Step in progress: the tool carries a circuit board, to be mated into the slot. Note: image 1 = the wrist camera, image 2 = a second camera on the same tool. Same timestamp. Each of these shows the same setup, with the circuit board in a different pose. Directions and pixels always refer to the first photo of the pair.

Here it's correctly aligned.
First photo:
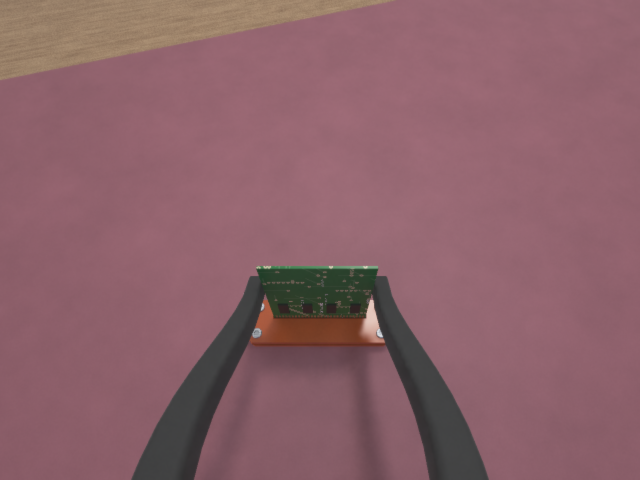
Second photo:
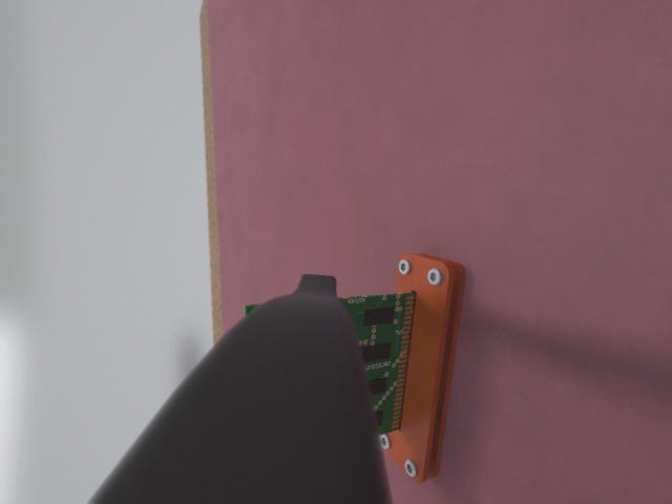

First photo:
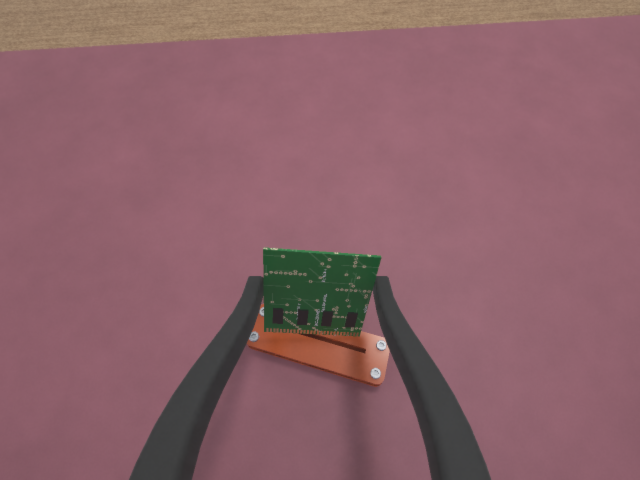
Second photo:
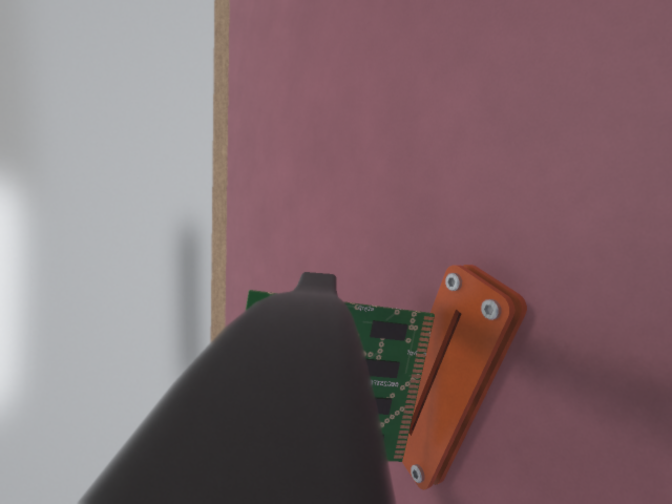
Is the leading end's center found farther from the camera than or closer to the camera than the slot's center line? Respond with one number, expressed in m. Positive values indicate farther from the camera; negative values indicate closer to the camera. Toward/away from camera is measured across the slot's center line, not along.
0.0013

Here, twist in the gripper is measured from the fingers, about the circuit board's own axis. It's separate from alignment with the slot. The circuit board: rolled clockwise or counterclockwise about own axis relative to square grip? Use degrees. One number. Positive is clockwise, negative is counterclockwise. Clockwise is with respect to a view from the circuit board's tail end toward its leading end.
-1.0

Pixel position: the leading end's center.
[312, 333]

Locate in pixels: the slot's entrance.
[319, 337]

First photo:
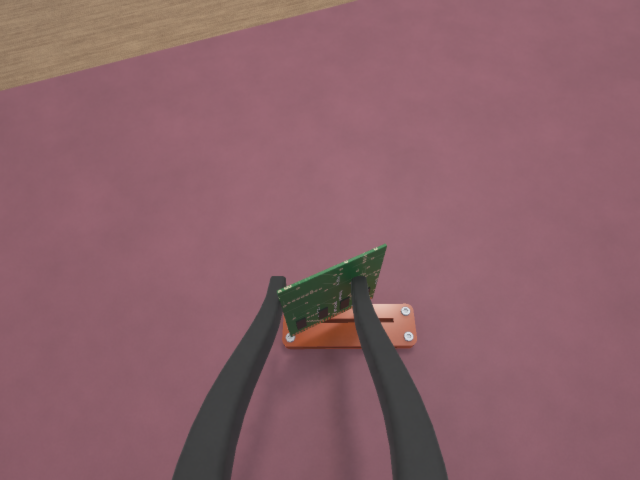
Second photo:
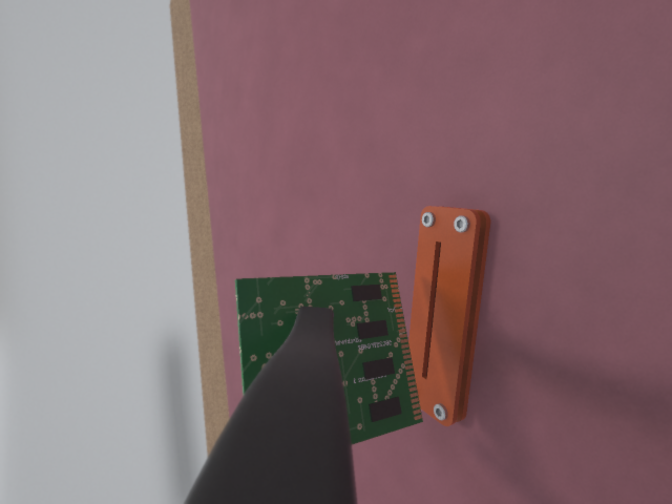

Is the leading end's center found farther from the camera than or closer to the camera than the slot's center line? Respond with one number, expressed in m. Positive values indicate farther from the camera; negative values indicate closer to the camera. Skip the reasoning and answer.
-0.0014

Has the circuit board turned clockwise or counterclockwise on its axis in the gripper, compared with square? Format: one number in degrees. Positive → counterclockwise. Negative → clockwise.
26.1

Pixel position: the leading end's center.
[332, 316]

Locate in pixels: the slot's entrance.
[349, 320]
